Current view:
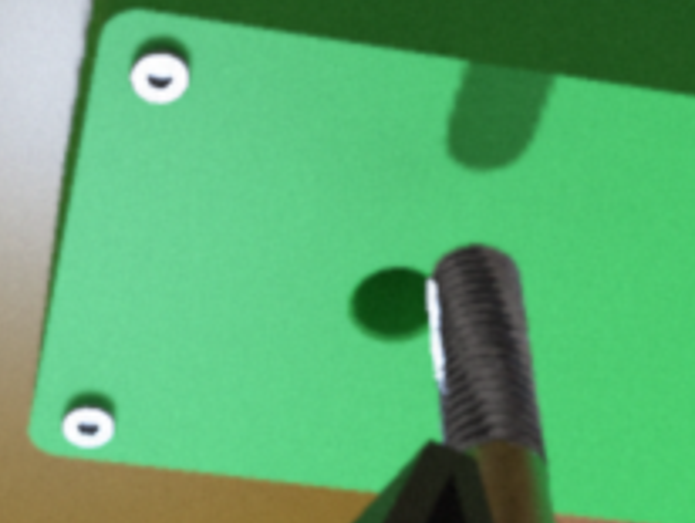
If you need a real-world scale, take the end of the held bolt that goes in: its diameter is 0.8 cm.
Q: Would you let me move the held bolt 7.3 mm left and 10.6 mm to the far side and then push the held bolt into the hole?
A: Not yet. Swing the held bolt's tail end 3° right, pivoting on its leading end. Then make that move, and guide it straight in.
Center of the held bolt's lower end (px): (474, 276)
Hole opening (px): (396, 304)
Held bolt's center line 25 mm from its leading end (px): (499, 500)
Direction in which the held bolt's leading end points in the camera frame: [0.00, -0.50, 0.87]
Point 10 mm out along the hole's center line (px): (406, 379)
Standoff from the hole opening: 10.2 mm
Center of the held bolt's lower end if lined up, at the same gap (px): (406, 381)
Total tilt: 3°
